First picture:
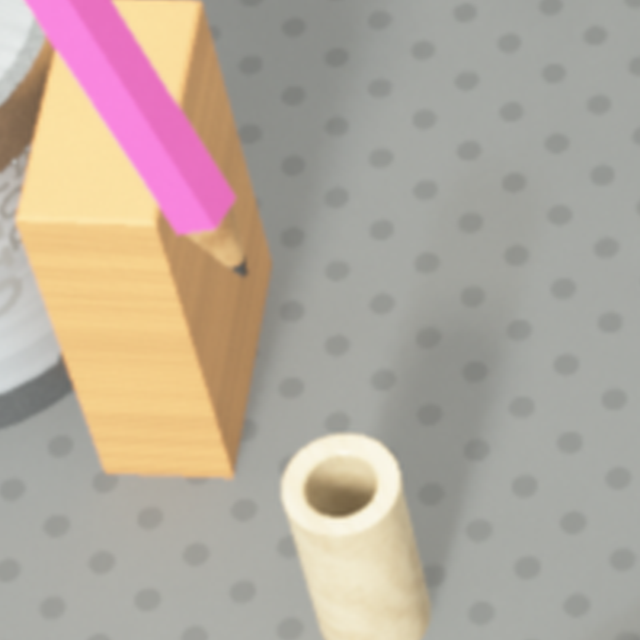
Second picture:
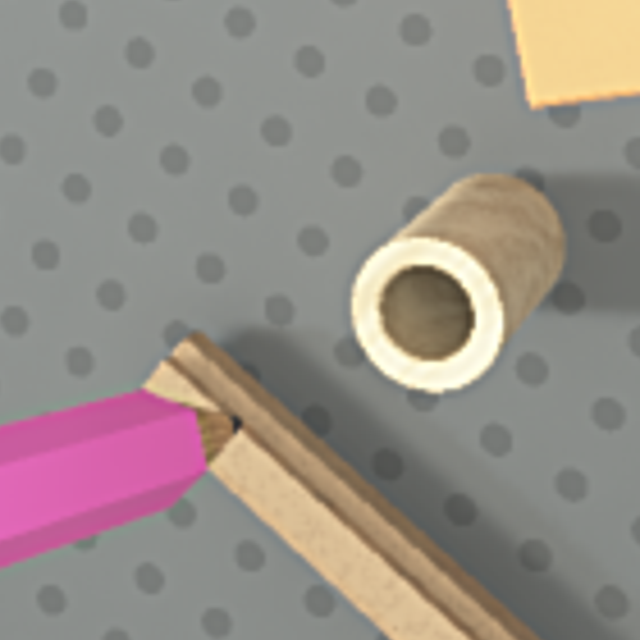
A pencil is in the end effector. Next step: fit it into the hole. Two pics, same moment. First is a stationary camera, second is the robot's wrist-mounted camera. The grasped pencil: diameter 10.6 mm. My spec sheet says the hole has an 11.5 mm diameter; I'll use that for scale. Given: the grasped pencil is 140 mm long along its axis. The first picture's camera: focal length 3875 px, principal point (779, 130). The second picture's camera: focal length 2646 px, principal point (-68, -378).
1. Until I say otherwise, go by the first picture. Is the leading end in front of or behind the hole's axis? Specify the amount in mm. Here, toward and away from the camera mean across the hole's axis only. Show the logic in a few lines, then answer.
The first picture: leading end at (244, 274), hole at (340, 484)
The second picture: leading end at (237, 423), hole at (426, 314)
Let g be the gap along the axis, d the offset away from the first picture's camera, and s the offset to the right in the first picture
s ≈ -5.4 mm
In the first picture it looks 32.0 mm out along the axis: 0.54 g + 0.84 d + 0.01 s = 32.0
In the second picture it looks 20.6 mm out along the axis: 0.33 g - 0.91 d + 0.26 s = 20.6
Solving: g = 62.0 mm, d = -1.7 mm
Answer: In front, 1.7 mm
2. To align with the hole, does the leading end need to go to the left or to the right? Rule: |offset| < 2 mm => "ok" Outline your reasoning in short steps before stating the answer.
Leading end at (244, 274), hole at (340, 484)
Gap along the axis ≈ 62.0 mm
Pushed straight in, it lands at (308, 503)
Its miss has a component of 35.8 px to the left
Scale that way ≈ 6.59 px/mm
Offset = 35.8 / 6.59 = 5.4 mm
Answer: Right
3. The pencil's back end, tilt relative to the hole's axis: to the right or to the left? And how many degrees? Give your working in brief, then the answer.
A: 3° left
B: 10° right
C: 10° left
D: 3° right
Leading end at (244, 274)
50 mm back along its center line: (119, 80)
If it were straight, that would be at (183, 56)
The difference has a component of 67.6 px to the left
At about 7.8 px/mm, that's 67.6 / 7.8 = 8.7 mm
Its back end leans asin(8.7 / 50) = 10° that way, so its leading end points to the right
Answer: C
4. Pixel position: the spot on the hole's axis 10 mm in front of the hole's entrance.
(331, 450)
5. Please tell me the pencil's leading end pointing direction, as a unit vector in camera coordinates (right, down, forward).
[0.21, 0.53, 0.82]
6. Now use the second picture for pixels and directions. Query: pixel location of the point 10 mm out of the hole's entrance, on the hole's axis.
(406, 334)
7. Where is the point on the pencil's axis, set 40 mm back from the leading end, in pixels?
(54, 479)
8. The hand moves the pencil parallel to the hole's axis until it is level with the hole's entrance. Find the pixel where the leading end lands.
(391, 279)
